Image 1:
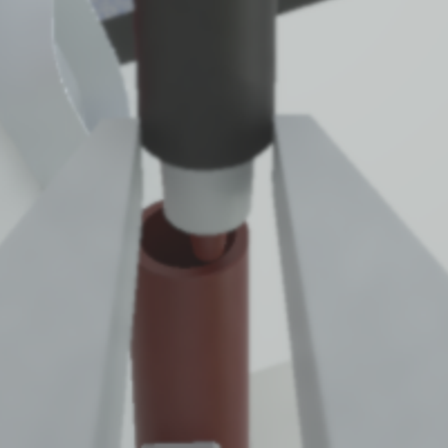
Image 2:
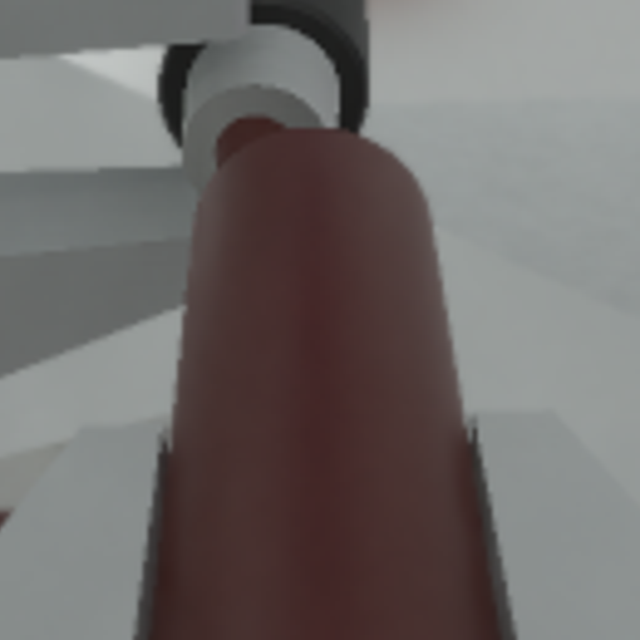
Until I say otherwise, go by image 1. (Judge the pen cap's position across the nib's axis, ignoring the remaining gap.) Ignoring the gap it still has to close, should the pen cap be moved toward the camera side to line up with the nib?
Yes
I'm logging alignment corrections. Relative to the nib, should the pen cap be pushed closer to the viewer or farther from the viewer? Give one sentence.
It should be pushed closer to the viewer.
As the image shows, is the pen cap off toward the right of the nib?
No
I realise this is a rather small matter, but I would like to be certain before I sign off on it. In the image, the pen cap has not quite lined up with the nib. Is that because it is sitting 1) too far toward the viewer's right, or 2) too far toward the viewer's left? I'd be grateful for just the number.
2
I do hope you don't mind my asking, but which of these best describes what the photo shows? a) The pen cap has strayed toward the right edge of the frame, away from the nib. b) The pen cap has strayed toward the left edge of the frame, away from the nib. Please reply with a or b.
b
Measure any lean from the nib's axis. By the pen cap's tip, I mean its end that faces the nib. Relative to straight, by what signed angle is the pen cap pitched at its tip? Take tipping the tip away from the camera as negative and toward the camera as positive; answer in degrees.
+2°
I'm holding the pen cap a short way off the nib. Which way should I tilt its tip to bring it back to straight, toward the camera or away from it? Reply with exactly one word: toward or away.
away
